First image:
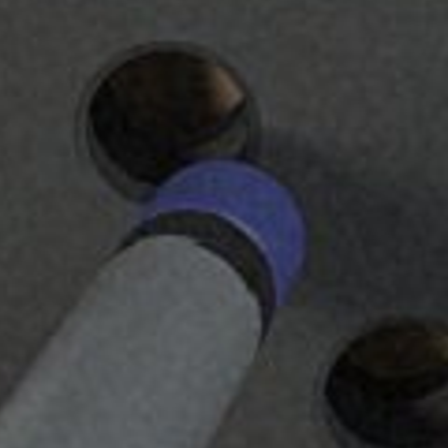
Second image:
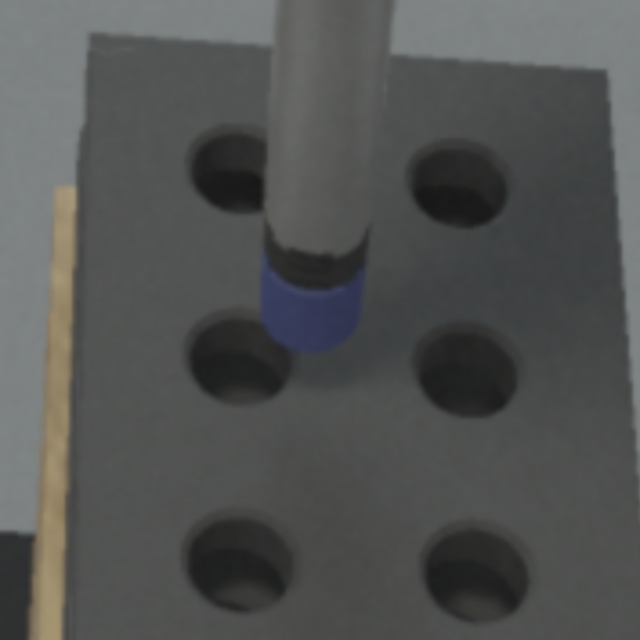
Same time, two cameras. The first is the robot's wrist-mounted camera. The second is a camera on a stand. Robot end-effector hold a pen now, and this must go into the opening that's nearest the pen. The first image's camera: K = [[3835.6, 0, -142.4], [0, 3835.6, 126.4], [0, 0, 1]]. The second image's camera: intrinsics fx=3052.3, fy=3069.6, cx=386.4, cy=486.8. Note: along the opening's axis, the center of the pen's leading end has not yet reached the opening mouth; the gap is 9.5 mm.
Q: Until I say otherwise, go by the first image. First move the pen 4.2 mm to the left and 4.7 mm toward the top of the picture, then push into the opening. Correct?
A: Not yet. Tilt the pen's rear end 8° to the right, pivoting on its leading end. Then make that move, and slide it straight in.

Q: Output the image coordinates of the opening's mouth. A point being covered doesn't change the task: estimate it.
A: x=167, y=133

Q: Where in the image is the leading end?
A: x=225, y=236

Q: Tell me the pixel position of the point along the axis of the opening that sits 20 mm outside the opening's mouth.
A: x=156, y=203

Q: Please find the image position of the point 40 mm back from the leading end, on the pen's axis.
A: x=116, y=411

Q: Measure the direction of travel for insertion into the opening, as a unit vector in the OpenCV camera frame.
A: [0.11, -0.22, 0.97]

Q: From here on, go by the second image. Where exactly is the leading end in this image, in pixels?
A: x=309, y=311

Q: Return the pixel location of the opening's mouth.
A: x=241, y=357

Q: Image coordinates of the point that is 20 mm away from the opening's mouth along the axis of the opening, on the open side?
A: x=261, y=251

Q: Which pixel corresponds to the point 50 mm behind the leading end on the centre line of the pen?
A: x=331, y=52

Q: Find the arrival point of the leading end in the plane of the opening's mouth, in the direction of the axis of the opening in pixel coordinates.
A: x=299, y=360

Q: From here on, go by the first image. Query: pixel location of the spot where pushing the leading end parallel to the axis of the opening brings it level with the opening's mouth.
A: x=228, y=201

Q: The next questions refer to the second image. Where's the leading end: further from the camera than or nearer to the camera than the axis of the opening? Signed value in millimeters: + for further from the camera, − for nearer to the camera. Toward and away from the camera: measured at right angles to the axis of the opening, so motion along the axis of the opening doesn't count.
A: 1.2

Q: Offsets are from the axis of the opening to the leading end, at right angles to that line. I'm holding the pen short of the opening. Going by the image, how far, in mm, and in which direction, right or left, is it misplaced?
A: 6.2 mm, right
